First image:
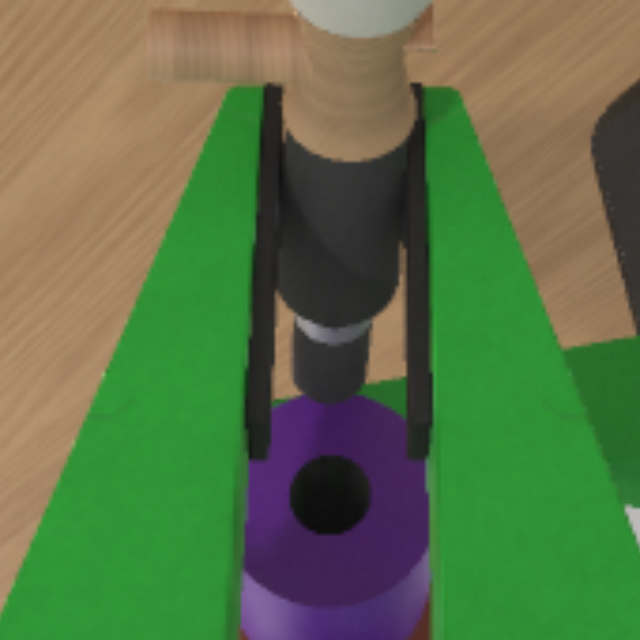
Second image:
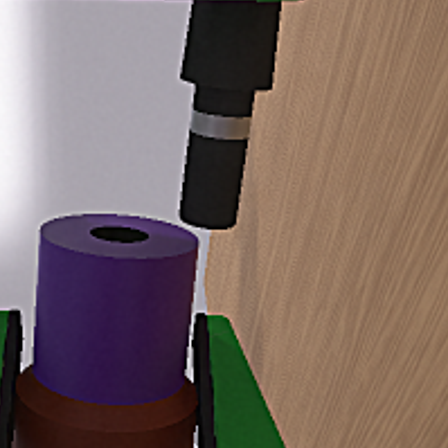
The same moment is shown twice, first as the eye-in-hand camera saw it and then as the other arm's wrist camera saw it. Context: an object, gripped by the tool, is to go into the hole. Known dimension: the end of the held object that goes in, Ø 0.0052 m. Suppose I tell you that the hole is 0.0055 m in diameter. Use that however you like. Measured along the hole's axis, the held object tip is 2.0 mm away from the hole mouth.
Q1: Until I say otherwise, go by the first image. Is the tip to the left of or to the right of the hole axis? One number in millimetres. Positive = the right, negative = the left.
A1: -0.1
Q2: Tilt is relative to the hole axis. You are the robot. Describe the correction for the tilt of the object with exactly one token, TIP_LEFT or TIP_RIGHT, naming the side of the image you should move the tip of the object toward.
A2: TIP_RIGHT
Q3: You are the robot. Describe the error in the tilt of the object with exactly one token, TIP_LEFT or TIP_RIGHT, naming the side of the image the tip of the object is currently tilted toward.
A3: TIP_LEFT
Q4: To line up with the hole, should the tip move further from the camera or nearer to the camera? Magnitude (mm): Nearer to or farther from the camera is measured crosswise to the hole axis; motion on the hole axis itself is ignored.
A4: 7.9 mm nearer
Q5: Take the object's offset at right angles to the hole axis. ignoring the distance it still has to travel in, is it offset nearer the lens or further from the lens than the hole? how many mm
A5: further from the lens, 7.9 mm
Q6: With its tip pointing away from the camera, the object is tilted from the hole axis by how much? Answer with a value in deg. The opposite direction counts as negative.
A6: -2
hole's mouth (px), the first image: x=330, y=494
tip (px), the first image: x=329, y=371
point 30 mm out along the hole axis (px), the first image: x=331, y=255
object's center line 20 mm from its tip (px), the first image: x=341, y=203
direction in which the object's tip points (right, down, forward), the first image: [-0.08, 0.70, 0.71]
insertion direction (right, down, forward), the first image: [-0.04, 0.68, 0.74]
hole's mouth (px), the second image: x=119, y=234
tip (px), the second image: x=207, y=221
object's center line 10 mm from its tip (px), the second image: x=221, y=112
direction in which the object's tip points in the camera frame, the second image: [-0.10, 0.95, 0.30]
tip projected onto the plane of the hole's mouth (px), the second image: x=204, y=242
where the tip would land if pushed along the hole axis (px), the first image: x=329, y=384
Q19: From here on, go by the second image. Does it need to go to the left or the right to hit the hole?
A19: left
